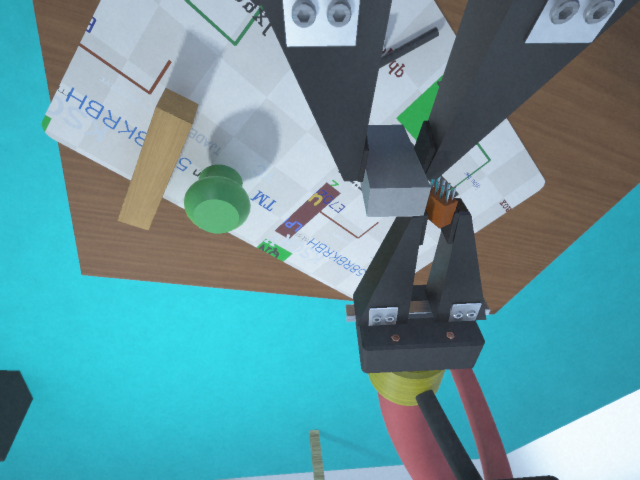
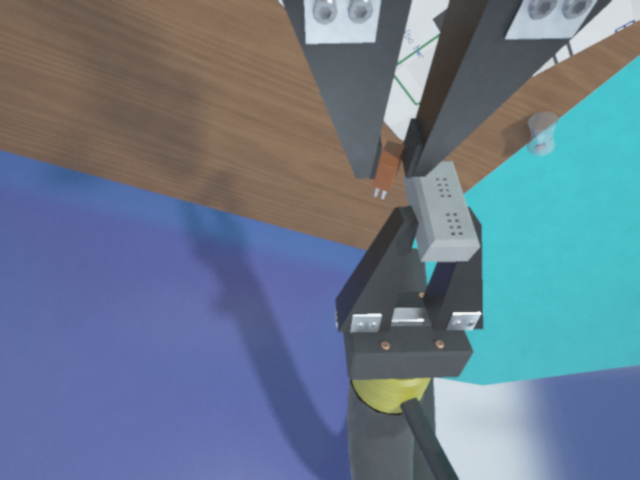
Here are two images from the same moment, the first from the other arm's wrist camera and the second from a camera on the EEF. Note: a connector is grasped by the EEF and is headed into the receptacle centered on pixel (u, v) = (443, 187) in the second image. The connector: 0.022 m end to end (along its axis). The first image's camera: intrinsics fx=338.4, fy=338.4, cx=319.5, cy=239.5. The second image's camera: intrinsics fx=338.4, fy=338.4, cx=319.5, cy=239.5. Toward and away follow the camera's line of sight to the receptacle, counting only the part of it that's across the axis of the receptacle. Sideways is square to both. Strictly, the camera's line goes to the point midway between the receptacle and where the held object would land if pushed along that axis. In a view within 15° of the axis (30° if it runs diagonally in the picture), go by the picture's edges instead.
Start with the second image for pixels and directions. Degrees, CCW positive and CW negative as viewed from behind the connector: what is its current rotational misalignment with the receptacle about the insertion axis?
-26°

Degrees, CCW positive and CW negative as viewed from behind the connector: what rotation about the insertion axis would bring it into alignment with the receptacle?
26°

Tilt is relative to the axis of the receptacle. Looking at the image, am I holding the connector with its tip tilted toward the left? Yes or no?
No

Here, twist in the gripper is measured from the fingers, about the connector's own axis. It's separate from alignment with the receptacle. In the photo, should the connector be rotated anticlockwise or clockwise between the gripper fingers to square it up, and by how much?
It should be rotated 26° anticlockwise between the fingers.

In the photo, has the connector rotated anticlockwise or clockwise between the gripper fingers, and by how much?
It has rotated 26° clockwise between the fingers.

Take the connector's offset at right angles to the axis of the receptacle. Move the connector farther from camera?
Yes

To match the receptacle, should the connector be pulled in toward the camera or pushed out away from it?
Pushed out

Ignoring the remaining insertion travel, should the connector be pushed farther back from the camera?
Yes.

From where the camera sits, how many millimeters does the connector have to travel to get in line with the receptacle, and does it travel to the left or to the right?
26 mm, to the right

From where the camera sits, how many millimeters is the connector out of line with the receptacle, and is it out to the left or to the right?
26 mm, to the left

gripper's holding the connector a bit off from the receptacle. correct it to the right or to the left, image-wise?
to the right
